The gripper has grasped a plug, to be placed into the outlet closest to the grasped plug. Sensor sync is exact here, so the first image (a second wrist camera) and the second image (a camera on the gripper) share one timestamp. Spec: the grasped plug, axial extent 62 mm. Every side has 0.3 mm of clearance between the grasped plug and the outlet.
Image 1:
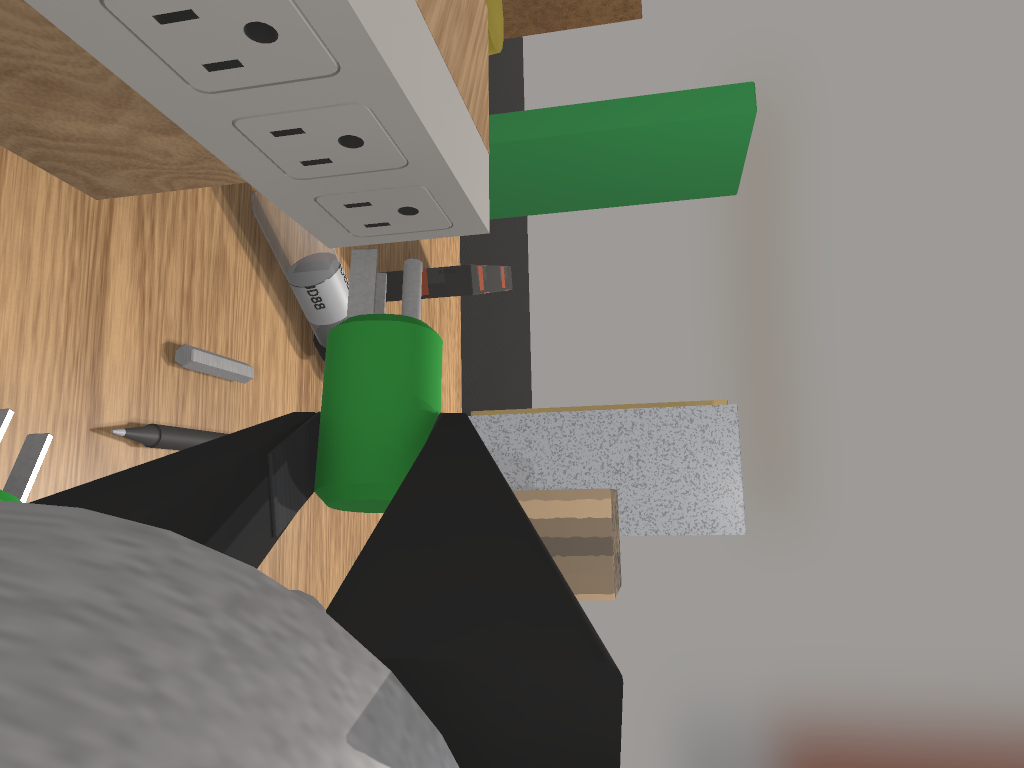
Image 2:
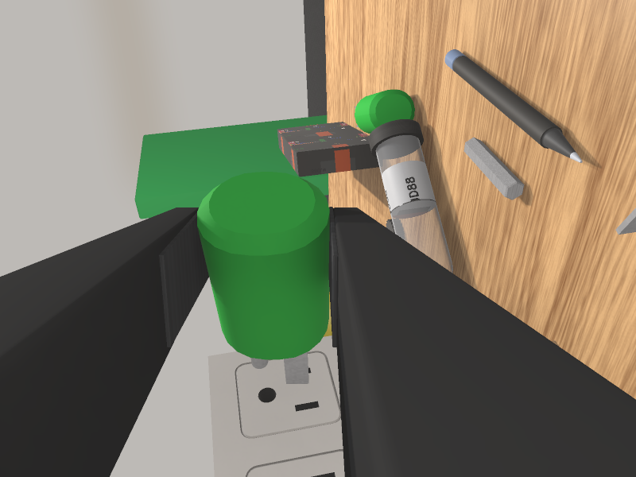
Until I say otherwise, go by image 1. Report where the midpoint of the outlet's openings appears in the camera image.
(386, 213)
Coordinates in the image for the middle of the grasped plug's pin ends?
(390, 261)
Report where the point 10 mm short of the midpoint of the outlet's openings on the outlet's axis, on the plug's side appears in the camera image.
(385, 250)
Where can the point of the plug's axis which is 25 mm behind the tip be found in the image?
(385, 353)
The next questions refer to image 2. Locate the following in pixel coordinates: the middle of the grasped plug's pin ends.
(280, 362)
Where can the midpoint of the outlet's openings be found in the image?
(286, 391)
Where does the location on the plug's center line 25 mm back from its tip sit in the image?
(274, 310)
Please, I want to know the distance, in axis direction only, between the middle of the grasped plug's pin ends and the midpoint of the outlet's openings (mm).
12.8
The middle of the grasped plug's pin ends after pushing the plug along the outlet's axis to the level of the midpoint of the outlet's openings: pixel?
(283, 389)
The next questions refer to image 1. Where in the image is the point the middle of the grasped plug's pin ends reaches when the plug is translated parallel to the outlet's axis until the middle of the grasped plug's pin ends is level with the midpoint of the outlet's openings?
(391, 214)
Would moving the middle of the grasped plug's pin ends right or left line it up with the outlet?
Left
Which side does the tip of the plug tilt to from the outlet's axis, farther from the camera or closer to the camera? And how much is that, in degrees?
7 degrees farther
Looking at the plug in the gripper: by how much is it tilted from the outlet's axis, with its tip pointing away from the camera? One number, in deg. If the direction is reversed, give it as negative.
+7
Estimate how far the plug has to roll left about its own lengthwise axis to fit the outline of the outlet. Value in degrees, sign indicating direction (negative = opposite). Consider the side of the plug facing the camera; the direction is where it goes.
+11
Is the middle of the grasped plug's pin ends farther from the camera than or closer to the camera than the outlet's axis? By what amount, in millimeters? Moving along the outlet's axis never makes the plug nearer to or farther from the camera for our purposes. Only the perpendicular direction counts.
0.5 mm farther
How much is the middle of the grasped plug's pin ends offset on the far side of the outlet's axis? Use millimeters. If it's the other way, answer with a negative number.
+0.5
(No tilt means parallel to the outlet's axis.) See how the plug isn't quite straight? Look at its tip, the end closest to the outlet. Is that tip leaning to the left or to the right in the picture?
Right
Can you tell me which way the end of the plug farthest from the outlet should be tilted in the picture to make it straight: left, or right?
Right
